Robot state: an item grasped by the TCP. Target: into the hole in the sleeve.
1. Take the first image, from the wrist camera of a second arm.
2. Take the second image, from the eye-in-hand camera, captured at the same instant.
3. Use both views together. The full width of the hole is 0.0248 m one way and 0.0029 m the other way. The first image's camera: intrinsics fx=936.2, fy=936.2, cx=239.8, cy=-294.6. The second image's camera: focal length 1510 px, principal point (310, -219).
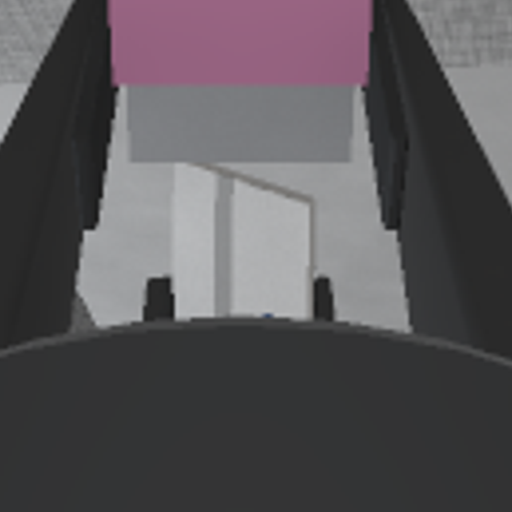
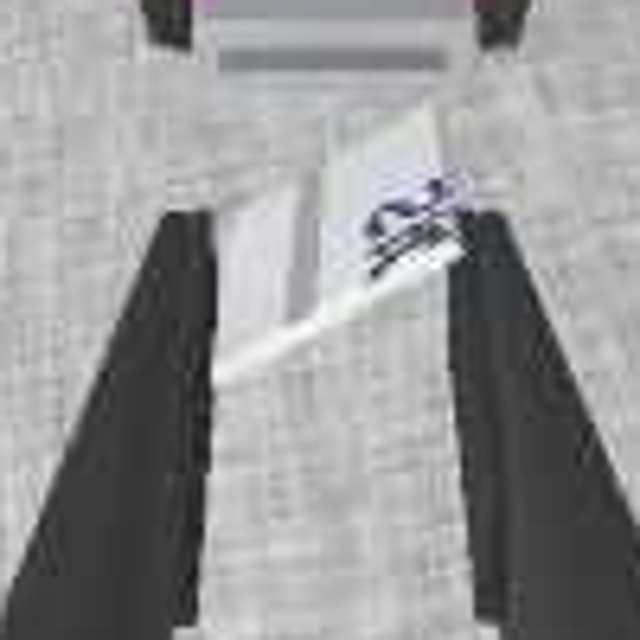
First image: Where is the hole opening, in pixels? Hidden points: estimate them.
(240, 140)
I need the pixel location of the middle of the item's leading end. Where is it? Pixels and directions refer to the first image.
(242, 177)
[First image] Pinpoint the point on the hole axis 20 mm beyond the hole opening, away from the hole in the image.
(240, 247)
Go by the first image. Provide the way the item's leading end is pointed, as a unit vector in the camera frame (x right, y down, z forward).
[0.02, -1.00, -0.05]
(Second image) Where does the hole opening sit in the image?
(334, 60)
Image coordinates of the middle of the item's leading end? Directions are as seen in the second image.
(338, 164)
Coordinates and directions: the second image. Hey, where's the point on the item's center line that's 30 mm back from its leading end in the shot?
(333, 303)
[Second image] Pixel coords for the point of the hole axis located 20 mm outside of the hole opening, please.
(335, 175)
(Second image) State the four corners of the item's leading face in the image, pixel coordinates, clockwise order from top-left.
(235, 211), (433, 100), (443, 117), (245, 228)
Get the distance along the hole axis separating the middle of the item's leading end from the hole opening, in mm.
11.7 mm
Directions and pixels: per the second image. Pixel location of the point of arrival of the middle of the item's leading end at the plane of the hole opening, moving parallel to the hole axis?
(338, 99)
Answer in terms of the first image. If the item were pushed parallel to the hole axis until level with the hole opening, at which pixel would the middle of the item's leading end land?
(242, 114)
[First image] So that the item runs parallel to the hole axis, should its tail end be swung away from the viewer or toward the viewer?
Away
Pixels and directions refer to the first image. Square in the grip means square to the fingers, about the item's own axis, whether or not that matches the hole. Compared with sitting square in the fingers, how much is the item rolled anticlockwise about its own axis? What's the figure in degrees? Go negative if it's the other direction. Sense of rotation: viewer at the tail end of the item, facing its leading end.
30
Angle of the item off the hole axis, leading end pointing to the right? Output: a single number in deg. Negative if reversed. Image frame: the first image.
1
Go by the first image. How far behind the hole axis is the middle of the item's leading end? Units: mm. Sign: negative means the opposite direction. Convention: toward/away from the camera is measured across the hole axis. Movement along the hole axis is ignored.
5.1
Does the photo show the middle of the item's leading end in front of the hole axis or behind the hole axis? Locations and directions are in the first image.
Behind
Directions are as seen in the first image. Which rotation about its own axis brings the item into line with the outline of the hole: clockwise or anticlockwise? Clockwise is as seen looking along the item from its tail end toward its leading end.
Clockwise
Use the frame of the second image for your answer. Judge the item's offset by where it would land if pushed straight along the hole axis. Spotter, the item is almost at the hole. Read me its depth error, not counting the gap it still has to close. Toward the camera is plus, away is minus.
-5.1 mm
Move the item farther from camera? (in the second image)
No
